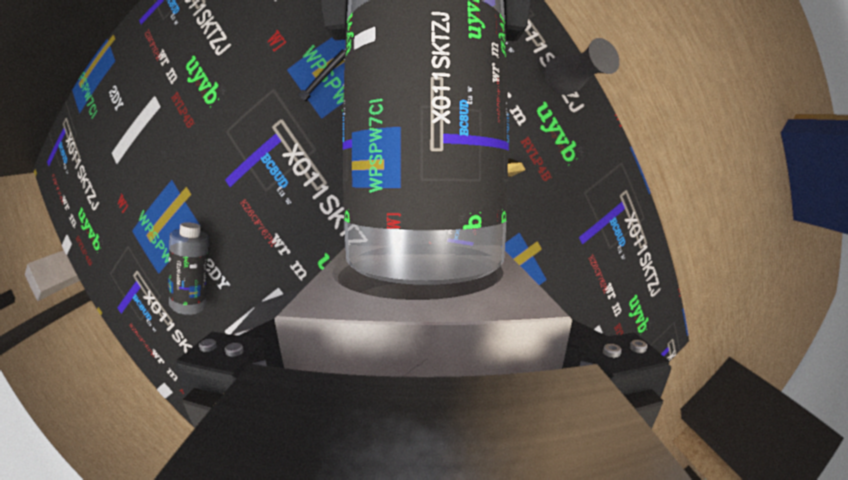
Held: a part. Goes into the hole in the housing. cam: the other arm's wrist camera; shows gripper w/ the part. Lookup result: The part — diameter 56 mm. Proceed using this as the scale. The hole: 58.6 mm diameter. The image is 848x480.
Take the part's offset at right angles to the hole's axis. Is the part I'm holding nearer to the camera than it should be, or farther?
It's nearer than it should be.
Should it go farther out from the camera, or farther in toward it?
Farther out from the camera, 2.4 mm.
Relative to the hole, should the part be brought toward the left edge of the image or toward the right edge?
It should be brought toward the left edge.
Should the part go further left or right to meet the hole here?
left
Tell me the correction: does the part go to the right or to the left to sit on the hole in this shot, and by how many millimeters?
To the left, 2.7 millimeters
